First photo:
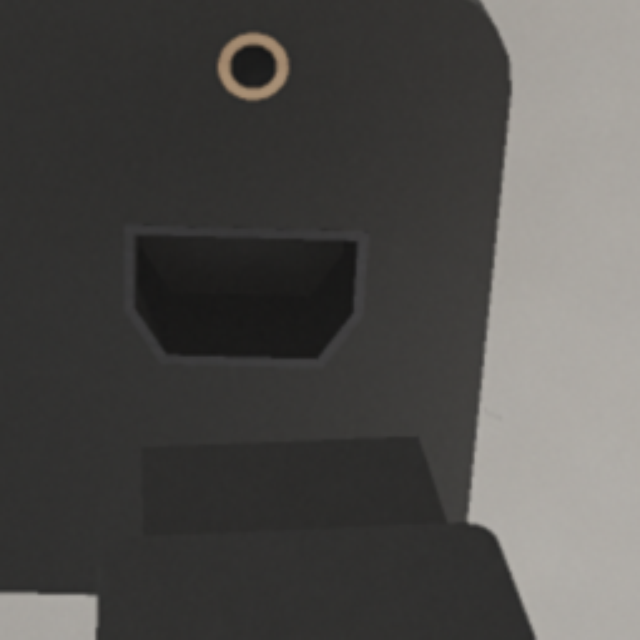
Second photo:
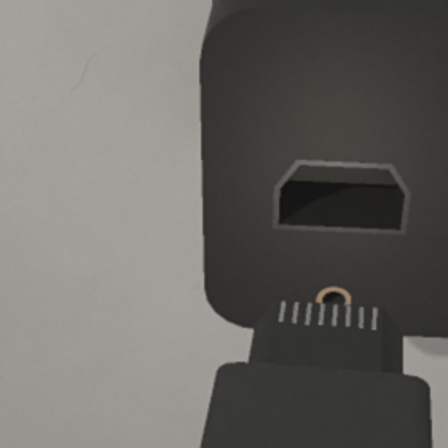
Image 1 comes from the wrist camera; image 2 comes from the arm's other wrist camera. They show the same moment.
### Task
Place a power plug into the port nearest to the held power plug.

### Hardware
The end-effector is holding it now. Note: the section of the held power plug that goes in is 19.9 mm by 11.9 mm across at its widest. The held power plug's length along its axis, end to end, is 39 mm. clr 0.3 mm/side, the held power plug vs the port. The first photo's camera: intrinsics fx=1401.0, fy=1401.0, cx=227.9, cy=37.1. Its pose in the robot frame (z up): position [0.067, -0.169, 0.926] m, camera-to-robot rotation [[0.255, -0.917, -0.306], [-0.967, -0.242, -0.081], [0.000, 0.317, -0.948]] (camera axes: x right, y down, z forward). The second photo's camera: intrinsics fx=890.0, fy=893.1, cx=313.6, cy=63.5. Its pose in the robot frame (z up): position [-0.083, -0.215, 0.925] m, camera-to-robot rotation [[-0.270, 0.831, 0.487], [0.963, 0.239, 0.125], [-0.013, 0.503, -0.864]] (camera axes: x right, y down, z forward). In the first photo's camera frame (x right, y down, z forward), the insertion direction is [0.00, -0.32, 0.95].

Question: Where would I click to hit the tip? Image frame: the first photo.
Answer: (279, 509)

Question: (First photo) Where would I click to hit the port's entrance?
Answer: (244, 298)

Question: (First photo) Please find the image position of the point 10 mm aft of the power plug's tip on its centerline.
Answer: (295, 605)

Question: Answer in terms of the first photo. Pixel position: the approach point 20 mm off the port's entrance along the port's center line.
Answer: (246, 422)

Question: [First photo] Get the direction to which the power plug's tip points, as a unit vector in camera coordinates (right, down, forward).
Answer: [-0.07, -0.31, 0.95]

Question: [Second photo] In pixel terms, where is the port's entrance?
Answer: (341, 197)

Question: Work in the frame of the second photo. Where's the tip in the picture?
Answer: (328, 334)

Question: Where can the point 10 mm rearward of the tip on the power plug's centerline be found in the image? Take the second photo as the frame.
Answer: (323, 395)

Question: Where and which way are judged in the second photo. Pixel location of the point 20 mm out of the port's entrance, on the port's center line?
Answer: (343, 285)

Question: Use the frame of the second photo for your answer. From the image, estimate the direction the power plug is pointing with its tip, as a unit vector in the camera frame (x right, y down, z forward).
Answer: [0.08, -0.50, 0.86]

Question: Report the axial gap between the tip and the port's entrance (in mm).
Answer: 30.0 mm

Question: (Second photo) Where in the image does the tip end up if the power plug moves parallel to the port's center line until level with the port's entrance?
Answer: (328, 193)

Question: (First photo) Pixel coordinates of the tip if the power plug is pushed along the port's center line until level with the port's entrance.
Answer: (268, 305)

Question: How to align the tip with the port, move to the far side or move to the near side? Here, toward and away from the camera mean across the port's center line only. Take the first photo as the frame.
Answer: near side

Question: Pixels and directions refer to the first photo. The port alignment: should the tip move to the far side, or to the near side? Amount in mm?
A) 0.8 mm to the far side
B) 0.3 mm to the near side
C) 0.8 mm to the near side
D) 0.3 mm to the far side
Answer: C

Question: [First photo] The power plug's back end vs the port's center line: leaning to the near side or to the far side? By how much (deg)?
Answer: 0°

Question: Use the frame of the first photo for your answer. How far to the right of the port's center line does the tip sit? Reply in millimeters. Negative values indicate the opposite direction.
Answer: 2.2

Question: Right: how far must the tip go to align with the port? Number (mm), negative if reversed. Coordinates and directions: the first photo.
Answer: -2.2

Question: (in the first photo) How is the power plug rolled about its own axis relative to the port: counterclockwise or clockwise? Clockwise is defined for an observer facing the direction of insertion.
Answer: counterclockwise

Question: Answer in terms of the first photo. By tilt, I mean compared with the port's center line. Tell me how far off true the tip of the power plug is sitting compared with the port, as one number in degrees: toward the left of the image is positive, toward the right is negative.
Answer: 4°

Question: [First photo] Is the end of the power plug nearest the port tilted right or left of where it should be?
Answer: left

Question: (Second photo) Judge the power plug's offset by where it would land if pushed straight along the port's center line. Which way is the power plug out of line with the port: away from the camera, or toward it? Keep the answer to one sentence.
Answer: It is out of line toward the camera.
